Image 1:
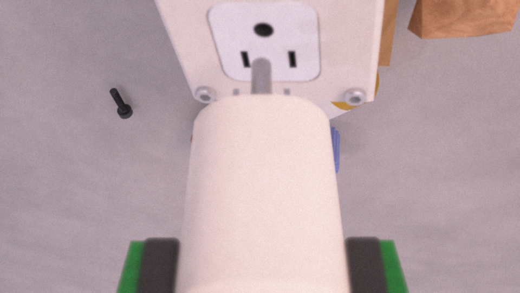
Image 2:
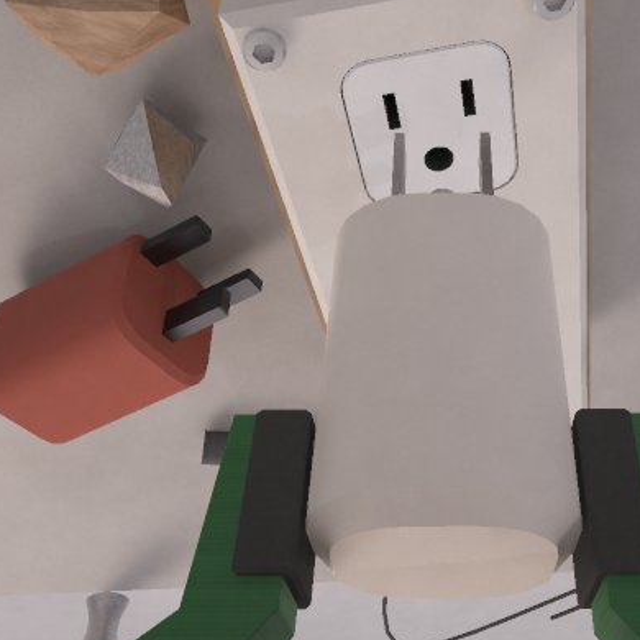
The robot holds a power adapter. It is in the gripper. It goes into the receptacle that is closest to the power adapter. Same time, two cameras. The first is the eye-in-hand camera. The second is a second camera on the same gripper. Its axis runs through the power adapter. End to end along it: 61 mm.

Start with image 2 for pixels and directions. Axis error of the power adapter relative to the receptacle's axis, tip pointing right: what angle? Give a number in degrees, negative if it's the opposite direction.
8

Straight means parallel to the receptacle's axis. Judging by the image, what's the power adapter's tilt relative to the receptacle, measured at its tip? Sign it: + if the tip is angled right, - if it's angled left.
8°
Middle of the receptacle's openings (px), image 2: (434, 130)
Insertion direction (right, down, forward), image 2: [-0.12, -0.68, 0.73]
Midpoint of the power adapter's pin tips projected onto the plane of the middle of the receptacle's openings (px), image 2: (434, 130)
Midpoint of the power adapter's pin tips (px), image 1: (261, 81)
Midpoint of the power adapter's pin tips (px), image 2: (442, 170)
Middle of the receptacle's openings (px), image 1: (266, 46)
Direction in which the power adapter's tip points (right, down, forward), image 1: [0.00, -0.78, 0.63]
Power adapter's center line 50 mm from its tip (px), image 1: (262, 271)
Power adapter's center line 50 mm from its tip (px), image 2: (443, 470)
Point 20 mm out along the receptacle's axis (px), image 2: (449, 204)
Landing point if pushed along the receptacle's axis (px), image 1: (266, 46)

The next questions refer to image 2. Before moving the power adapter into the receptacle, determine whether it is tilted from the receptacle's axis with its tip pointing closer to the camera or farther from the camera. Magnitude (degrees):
Closer, 7 degrees
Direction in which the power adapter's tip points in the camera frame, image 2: [0.00, -0.78, 0.63]

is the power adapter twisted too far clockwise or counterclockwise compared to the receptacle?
clockwise

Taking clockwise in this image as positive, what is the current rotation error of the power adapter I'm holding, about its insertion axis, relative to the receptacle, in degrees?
+7°
